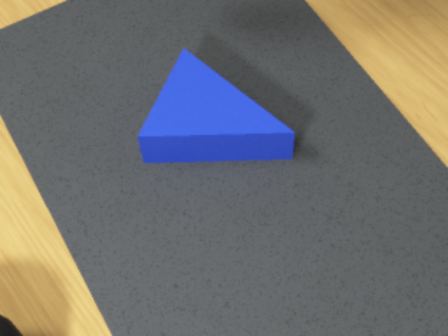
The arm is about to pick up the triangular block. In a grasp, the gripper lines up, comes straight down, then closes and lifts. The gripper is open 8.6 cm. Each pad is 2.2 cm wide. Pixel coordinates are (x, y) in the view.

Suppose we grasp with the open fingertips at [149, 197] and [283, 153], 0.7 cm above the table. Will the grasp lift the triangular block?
No
